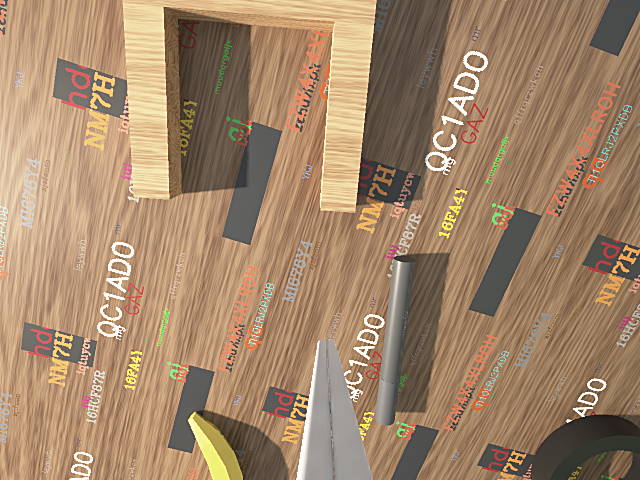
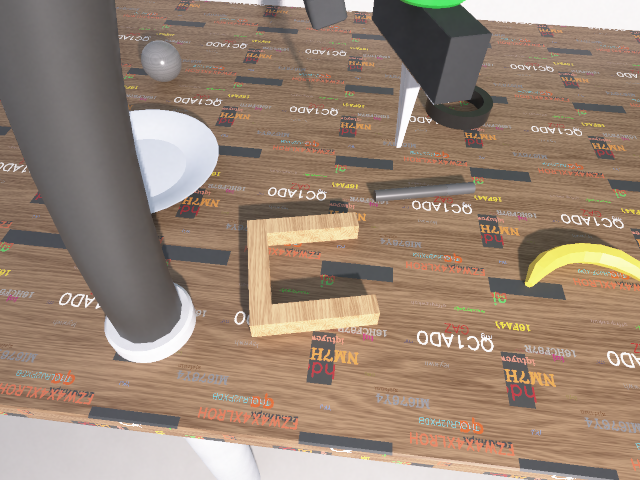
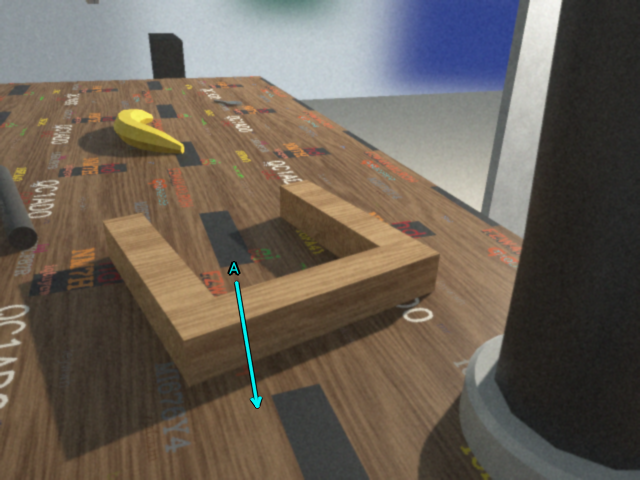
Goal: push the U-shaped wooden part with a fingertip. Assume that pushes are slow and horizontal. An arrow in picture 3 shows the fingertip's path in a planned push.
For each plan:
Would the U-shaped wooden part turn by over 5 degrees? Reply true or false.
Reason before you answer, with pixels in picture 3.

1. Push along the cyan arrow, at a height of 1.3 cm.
Center of mass: (277, 265)
Path: (236, 282) to (257, 406)
Looking along the push, its line passes 2.4 cm right of the center of mass.
Pushing on the right turns it counterclockwise.
Answer: true
